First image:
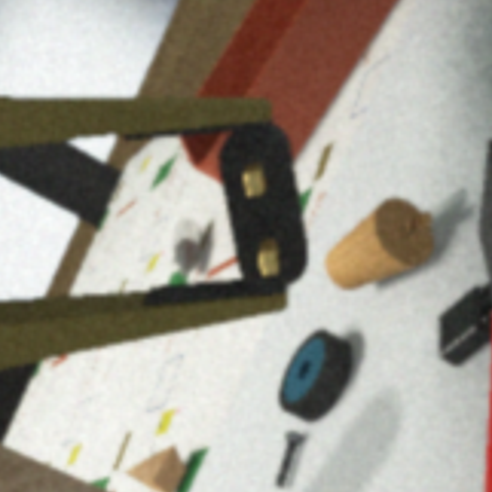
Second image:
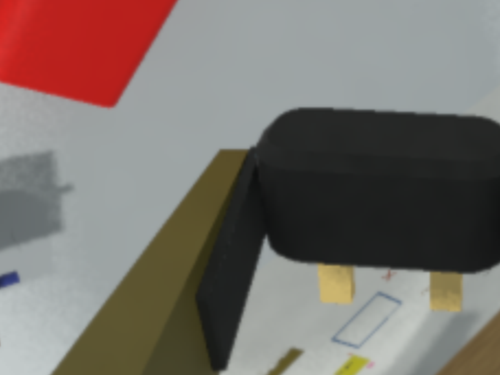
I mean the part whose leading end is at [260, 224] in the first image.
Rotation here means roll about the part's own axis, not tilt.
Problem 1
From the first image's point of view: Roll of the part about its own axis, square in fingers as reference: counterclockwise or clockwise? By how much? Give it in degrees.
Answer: 5° counterclockwise
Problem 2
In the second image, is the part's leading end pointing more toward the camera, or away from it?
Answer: away
